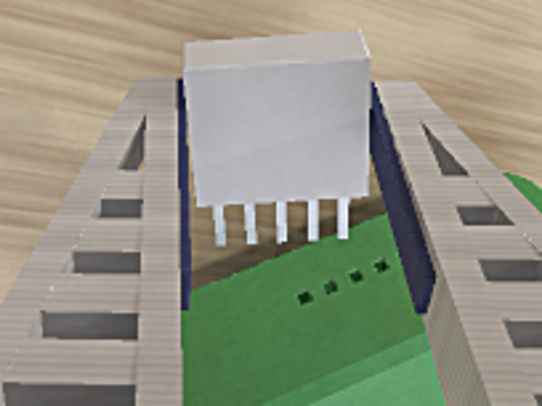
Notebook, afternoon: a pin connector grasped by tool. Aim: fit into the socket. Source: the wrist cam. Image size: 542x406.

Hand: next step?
Swing the pin connector's rear end 4° to the left and 3° further from the camera, pivoting on its tip. Roll it 19° anticlockwise, as seen from its rear end. Move the pin connector 8 mm to the right and 4 mm further from the camera. Then guide it straight in.
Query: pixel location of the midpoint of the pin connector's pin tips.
(281, 238)
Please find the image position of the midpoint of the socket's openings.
(355, 275)
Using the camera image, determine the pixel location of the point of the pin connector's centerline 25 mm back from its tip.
(274, 66)
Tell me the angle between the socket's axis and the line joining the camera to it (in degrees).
41°
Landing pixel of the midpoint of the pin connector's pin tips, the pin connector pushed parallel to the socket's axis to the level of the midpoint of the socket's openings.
(291, 305)
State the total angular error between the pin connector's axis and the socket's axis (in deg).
5°
